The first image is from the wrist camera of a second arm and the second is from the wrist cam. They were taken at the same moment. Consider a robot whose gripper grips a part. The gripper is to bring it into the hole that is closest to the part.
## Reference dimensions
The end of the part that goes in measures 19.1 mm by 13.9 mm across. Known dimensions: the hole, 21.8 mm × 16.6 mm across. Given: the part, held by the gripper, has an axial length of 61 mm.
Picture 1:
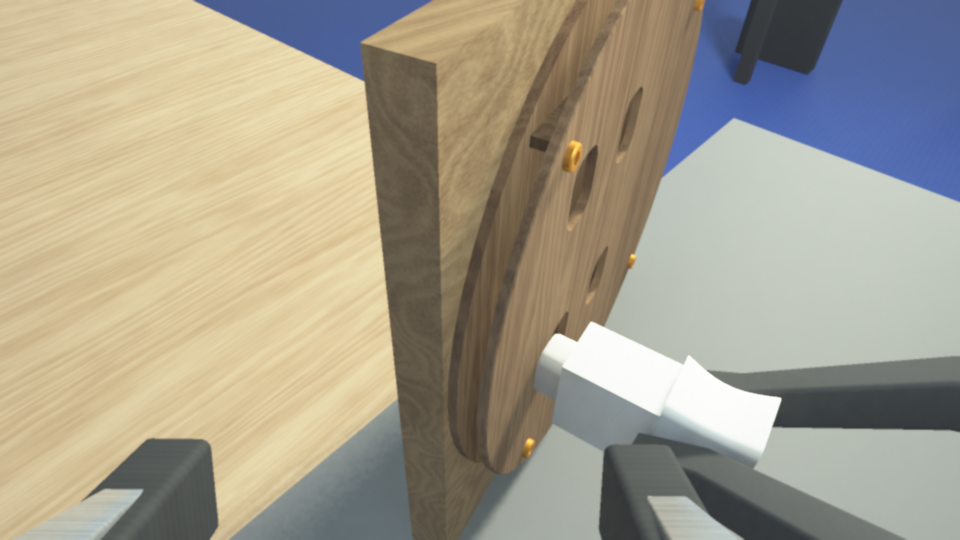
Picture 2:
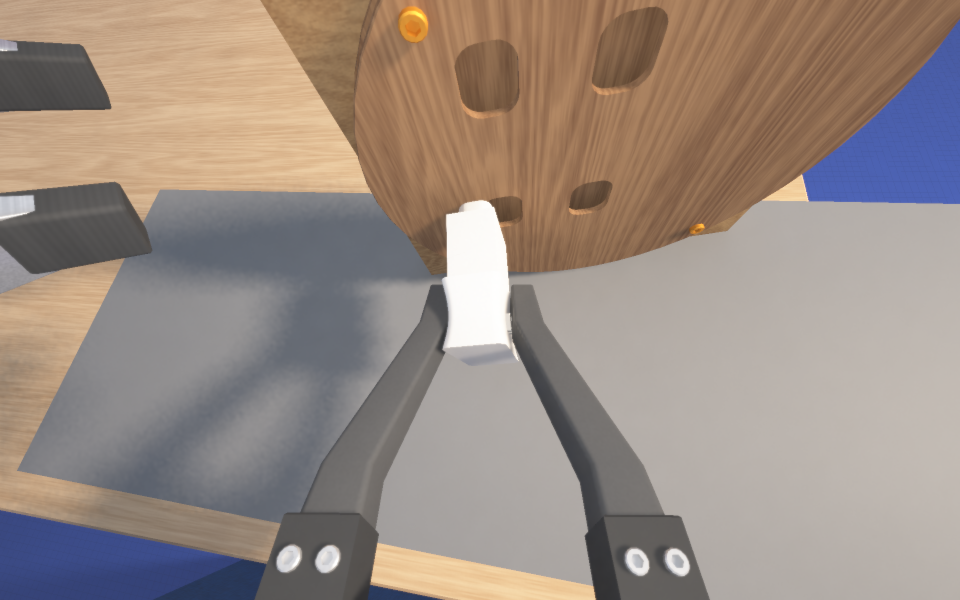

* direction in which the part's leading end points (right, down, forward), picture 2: [-0.04, -0.95, 0.32]
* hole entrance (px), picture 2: [503, 212]
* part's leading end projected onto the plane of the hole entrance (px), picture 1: [543, 360]

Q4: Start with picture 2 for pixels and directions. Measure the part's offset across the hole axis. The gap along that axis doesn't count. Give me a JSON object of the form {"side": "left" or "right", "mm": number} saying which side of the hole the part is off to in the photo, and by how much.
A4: {"side": "left", "mm": 11}
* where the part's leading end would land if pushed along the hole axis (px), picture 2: [477, 212]

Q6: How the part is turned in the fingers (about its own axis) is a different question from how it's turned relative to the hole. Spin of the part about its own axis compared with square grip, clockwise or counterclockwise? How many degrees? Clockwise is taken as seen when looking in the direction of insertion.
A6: 12° counterclockwise
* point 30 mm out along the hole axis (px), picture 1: [646, 381]
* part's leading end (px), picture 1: [545, 361]

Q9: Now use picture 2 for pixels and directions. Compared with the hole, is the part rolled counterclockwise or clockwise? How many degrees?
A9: 5° counterclockwise

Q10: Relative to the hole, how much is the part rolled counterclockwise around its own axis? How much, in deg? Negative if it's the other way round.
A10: 5
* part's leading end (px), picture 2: [477, 213]

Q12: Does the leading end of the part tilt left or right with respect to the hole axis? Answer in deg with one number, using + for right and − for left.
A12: 3

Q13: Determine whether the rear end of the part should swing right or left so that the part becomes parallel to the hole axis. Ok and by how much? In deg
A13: 3° right
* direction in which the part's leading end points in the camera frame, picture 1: [-0.85, -0.40, 0.35]

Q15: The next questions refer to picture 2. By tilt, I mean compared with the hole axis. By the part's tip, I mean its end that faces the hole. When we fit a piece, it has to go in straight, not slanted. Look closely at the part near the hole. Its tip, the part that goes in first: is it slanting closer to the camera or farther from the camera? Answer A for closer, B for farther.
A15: A

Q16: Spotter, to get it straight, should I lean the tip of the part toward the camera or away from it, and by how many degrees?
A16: Away from the camera, 2°

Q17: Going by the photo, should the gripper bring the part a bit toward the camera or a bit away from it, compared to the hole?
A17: A bit away from the camera, 3 mm.

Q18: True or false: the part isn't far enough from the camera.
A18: True
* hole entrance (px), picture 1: [556, 343]

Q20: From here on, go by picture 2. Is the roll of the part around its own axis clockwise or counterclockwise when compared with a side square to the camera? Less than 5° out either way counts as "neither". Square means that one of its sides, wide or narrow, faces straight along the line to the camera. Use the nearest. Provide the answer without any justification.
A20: counterclockwise

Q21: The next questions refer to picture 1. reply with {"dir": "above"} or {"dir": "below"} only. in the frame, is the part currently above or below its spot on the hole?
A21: {"dir": "below"}

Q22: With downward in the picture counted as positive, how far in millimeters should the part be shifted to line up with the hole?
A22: -6 mm
